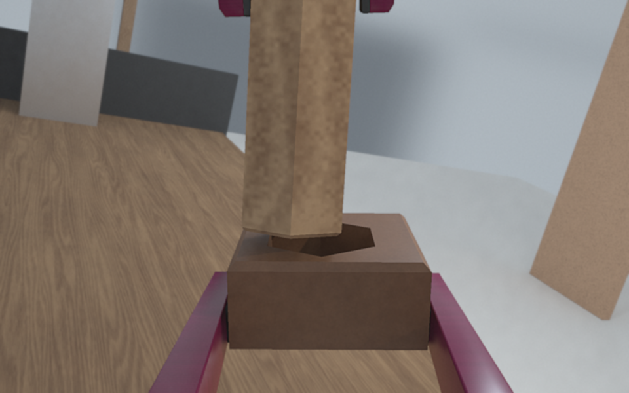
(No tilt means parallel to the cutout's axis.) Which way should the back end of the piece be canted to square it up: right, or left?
It should be canted left.

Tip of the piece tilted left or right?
Left

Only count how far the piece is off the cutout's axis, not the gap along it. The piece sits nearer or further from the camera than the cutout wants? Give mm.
Nearer, 3.2 mm.

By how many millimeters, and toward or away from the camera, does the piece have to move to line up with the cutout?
3.2 mm away from the camera.

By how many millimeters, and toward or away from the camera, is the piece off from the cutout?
3.2 mm toward the camera.

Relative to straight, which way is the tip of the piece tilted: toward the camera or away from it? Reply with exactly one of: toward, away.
toward

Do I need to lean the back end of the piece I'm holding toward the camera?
Yes.

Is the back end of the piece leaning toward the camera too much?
No

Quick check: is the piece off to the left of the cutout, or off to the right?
It's off to the left.

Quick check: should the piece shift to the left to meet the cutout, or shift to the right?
It should shift to the right.
